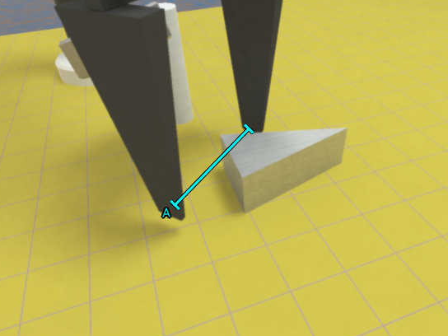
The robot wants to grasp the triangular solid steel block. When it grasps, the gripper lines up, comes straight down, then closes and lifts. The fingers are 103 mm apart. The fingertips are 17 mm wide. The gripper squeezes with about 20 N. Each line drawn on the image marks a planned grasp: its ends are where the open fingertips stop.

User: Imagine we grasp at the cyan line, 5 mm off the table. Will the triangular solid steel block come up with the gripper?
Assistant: No
